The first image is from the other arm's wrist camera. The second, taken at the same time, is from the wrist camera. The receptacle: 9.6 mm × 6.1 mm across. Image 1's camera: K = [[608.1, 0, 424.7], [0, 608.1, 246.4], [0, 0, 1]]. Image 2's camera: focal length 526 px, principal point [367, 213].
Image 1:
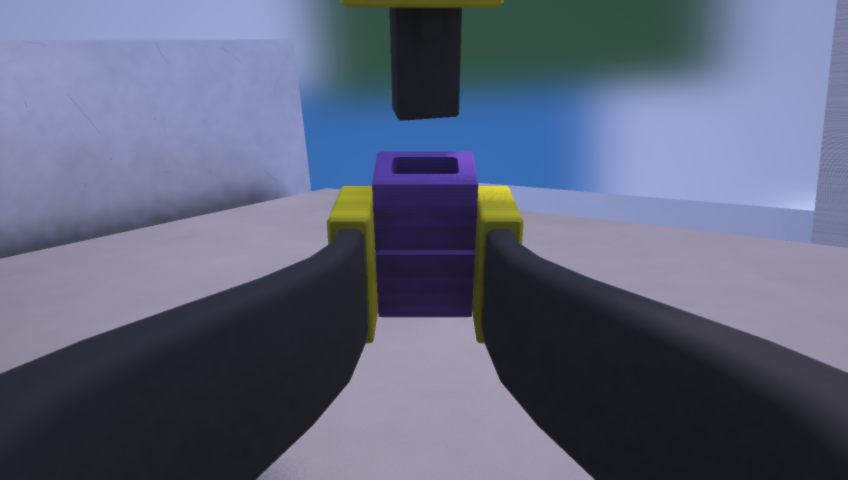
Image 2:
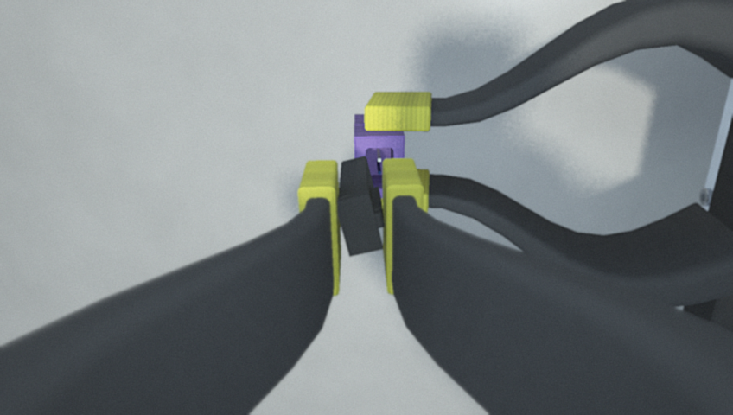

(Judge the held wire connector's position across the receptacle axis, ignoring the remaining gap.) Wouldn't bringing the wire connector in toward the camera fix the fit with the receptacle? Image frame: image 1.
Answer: Yes
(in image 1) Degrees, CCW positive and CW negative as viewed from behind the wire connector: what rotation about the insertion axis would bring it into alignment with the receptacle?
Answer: -12°
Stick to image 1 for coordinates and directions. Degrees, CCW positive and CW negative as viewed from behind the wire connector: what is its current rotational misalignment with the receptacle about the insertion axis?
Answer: 12°
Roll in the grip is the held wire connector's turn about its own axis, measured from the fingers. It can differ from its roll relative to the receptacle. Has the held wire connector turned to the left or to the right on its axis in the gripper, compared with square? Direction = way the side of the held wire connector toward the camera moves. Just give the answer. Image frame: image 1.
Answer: Right
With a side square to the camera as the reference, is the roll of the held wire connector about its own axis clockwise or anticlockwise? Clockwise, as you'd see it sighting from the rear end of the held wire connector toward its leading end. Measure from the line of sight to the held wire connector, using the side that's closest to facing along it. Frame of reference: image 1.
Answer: Anticlockwise
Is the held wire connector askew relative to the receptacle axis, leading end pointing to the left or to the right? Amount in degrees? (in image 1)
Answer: 0°
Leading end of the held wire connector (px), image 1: [425, 113]
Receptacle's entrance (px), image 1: [425, 165]
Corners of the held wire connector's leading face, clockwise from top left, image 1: [391, 109], [450, 105], [459, 117], [398, 121]
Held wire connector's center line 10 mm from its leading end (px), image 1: [425, 42]
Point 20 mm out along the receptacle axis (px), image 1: [425, 20]
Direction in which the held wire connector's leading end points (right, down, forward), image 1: [0.00, 0.86, 0.52]
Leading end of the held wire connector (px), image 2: [358, 178]
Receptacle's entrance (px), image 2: [379, 168]
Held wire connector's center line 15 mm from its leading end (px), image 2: [358, 204]
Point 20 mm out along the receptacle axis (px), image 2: [384, 201]
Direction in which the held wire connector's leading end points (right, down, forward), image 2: [-0.02, -0.39, 0.92]
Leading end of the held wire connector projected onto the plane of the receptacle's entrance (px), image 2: [358, 169]
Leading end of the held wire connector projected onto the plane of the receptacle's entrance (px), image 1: [425, 152]
